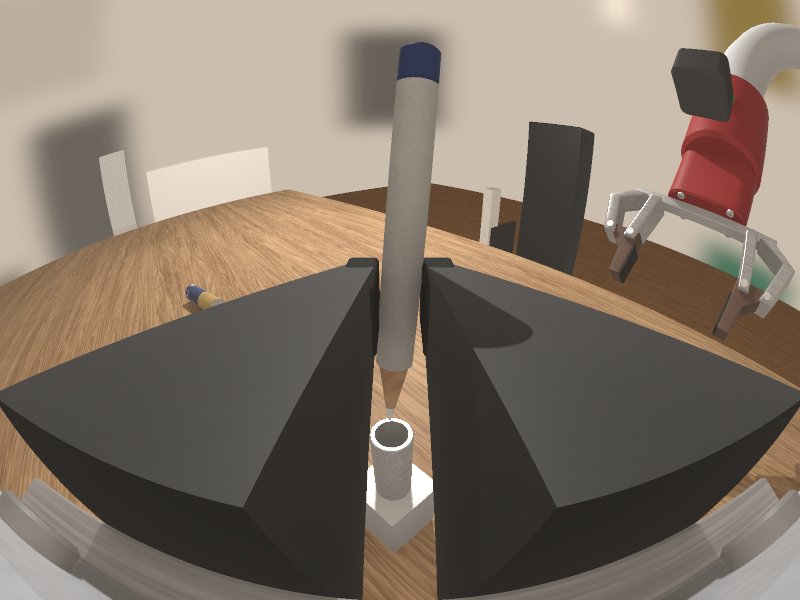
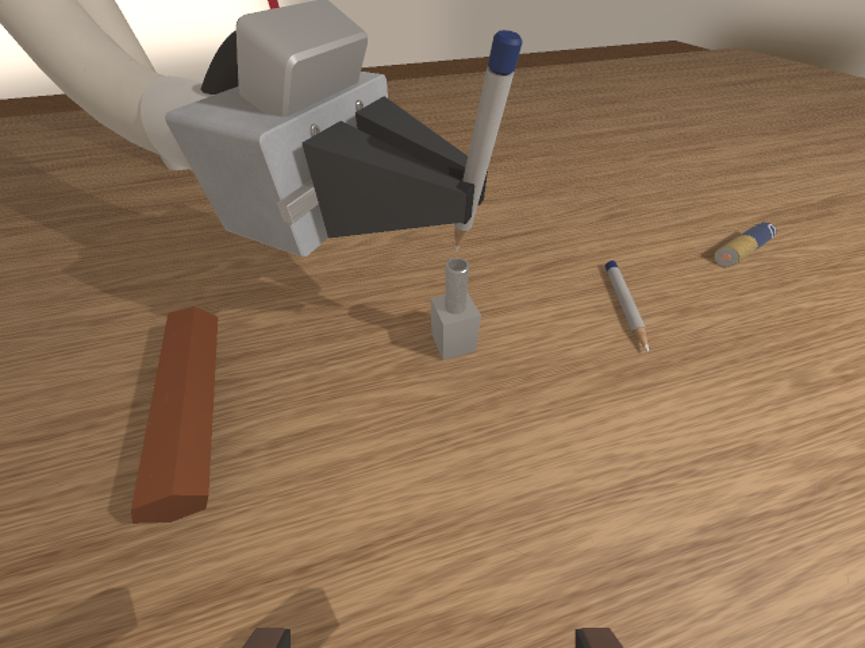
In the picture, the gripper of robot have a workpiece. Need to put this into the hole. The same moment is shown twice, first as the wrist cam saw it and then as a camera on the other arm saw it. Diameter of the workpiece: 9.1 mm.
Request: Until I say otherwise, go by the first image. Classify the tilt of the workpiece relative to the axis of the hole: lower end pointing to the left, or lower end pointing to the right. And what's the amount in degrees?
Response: Left, 5 degrees
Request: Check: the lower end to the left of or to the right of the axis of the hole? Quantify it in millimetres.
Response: 0 mm
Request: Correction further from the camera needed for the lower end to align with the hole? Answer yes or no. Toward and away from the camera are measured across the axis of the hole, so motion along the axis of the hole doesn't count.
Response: Yes
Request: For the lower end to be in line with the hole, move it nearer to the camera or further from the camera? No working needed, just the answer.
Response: Further
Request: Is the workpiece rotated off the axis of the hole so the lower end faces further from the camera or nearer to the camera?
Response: Nearer
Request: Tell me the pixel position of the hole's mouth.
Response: (391, 433)
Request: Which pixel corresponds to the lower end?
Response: (389, 419)
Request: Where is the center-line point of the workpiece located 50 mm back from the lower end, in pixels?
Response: (405, 235)
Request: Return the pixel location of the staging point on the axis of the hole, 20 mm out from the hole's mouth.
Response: (390, 387)
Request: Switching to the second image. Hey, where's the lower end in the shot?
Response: (456, 251)
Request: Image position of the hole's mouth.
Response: (457, 264)
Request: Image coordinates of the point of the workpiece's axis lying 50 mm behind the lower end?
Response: (477, 165)
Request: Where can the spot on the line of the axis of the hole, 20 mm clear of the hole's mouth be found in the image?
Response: (459, 234)
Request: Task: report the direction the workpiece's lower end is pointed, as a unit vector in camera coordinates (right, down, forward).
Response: [-0.11, 0.52, 0.84]
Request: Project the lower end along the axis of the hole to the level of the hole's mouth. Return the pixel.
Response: (455, 263)
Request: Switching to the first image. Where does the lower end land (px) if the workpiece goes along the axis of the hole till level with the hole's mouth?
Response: (390, 437)
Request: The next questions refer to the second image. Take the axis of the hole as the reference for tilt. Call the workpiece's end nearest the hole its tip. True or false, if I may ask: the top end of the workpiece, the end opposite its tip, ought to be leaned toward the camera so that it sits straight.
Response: False
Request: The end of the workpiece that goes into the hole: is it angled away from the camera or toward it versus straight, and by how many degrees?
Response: Away from the camera, 8°
